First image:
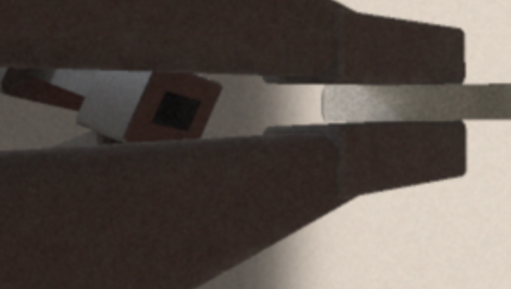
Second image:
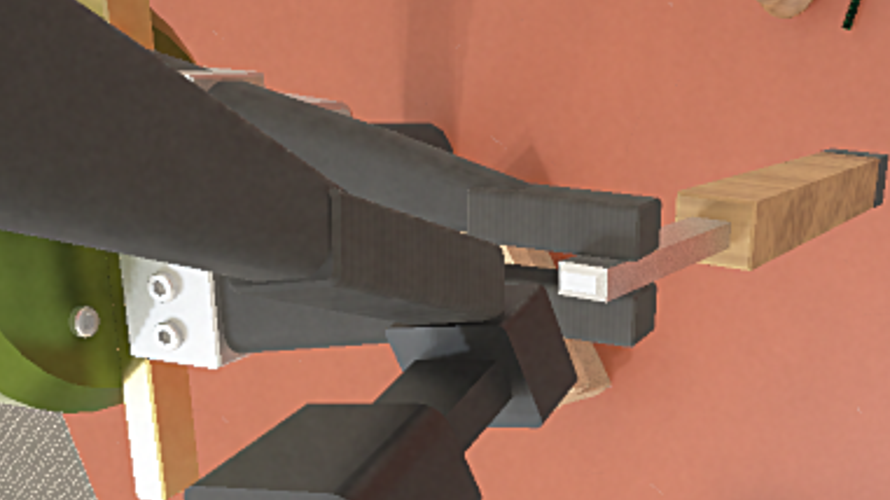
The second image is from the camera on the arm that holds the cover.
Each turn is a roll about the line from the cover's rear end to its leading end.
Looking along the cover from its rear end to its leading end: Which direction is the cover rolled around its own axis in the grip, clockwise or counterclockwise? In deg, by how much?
clockwise, 2.4 degrees
